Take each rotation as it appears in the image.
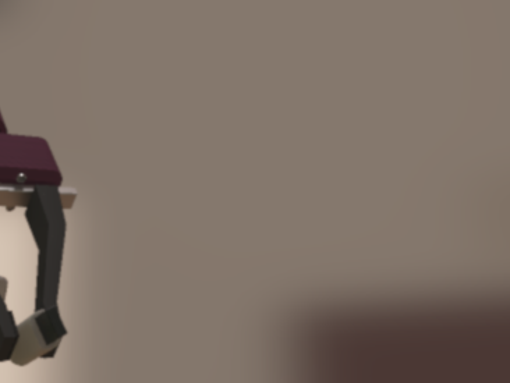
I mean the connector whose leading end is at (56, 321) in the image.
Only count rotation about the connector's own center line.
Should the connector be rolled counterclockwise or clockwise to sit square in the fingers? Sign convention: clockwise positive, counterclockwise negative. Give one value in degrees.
22.5
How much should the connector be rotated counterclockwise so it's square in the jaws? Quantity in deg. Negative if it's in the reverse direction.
-22.5
